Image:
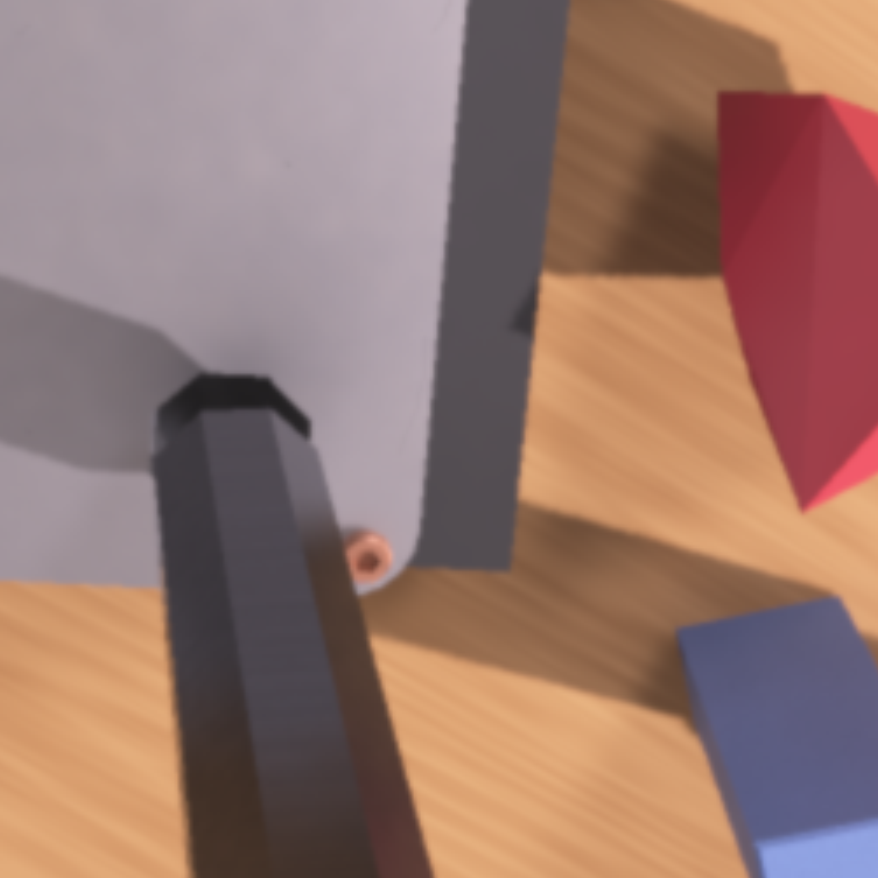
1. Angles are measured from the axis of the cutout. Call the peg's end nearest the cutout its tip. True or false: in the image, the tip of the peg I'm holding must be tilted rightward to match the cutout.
True
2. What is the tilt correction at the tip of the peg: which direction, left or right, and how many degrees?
Right, 6°
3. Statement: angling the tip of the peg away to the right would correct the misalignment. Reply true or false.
true
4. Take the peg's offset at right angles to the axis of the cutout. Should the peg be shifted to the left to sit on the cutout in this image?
Yes
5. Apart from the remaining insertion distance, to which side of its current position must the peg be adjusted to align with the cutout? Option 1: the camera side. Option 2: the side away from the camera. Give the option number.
2
